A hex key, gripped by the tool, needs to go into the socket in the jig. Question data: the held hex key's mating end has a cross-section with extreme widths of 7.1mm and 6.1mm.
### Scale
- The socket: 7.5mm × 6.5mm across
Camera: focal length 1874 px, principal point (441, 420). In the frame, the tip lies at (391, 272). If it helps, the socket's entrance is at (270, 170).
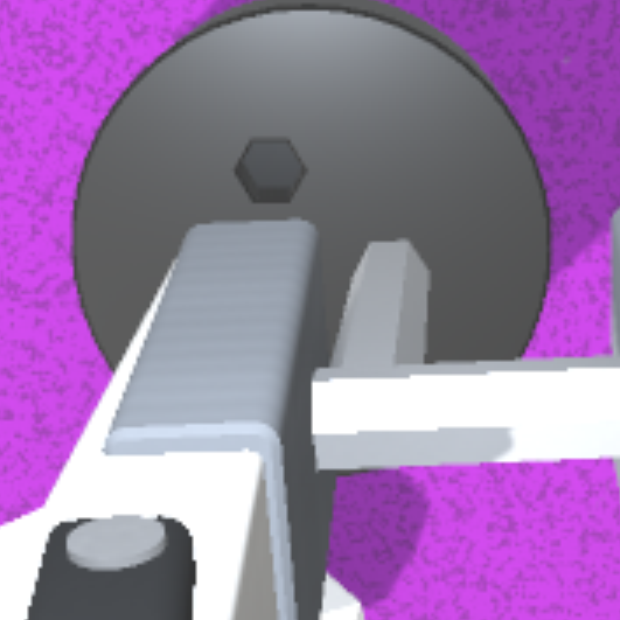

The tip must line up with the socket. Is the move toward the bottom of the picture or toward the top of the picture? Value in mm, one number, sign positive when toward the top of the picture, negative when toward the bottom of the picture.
3.6

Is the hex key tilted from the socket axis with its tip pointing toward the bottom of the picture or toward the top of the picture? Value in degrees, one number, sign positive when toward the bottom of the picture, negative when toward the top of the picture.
0

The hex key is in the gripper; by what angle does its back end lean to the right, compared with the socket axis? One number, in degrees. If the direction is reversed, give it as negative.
-2
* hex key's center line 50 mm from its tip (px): (369, 415)
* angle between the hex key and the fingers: 8°

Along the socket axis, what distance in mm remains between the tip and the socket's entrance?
Hard to tell from nearly end-on: roughly 31 to 54 mm. A look from the side would help.
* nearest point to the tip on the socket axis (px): (247, 235)
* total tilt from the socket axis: 2°
